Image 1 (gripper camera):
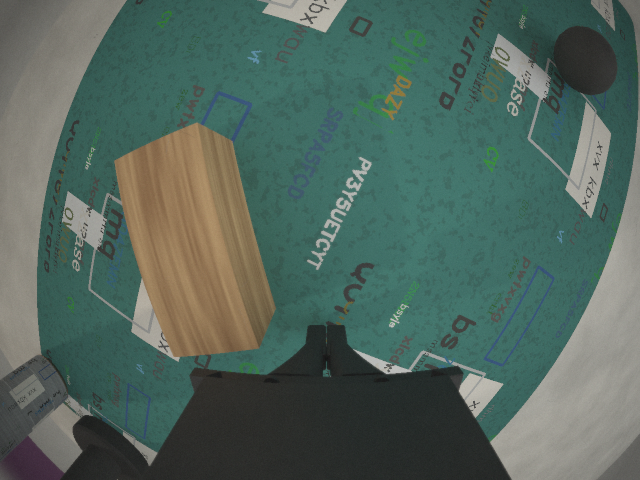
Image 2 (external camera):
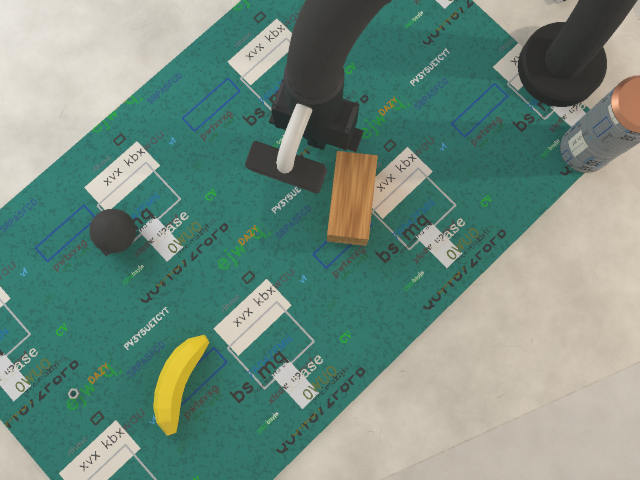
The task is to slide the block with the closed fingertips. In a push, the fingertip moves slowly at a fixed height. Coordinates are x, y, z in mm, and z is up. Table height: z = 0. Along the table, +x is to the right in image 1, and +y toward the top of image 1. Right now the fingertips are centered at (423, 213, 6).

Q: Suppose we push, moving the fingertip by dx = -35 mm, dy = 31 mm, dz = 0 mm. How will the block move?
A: It slides, and turns clockwise by about 20° (seen from above).
